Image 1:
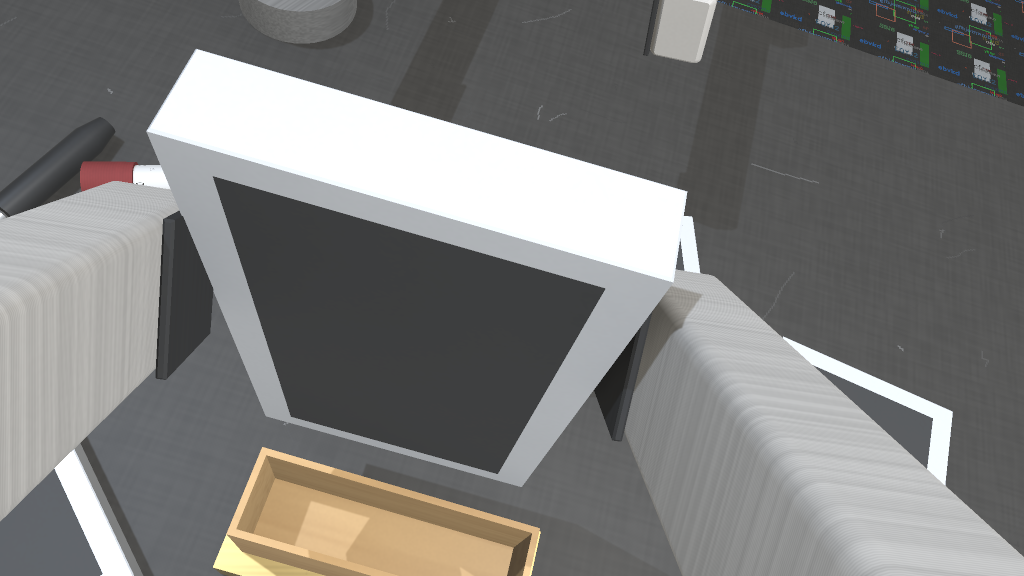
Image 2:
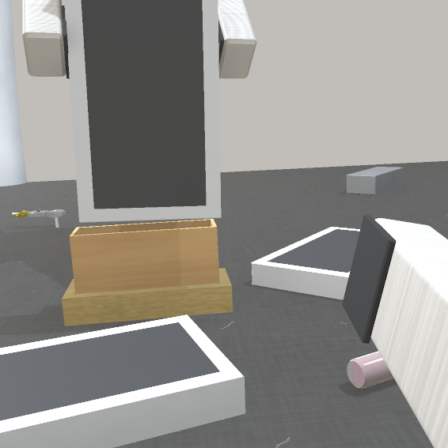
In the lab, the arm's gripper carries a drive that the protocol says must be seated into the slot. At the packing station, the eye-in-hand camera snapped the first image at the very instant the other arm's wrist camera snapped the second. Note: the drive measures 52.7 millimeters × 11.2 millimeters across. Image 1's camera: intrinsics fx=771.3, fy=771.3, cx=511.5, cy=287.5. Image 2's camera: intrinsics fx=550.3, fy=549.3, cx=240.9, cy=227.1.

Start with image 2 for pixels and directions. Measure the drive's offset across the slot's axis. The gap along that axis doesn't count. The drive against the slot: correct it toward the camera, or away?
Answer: away
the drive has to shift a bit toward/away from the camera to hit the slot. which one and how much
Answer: away, 19 mm
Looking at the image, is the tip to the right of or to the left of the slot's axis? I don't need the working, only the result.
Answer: Right
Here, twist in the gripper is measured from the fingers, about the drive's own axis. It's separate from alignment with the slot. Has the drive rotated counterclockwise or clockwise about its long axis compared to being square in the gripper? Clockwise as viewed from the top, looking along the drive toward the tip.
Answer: Clockwise
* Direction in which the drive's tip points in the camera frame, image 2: [0.01, 0.98, 0.20]
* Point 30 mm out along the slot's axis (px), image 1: [396, 501]
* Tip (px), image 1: [402, 425]
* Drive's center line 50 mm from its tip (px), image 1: [412, 325]
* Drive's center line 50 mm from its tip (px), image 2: [146, 84]
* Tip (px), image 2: [151, 217]
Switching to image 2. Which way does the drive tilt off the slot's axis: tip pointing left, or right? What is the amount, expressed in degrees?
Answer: Left, 1.8°
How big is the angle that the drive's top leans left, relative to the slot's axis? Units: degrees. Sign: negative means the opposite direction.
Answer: -1.8
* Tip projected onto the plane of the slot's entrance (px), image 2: [153, 236]
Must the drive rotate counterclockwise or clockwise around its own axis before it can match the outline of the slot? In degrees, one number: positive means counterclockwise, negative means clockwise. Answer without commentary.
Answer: -0.5
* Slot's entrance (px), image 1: [389, 531]
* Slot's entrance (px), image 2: [145, 227]
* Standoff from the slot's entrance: 0.7 cm
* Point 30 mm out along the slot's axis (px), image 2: [139, 155]
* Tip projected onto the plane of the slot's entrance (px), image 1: [400, 435]
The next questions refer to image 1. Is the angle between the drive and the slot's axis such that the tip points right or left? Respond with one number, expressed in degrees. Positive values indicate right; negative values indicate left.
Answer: +1.7
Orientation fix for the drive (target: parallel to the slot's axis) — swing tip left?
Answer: Yes
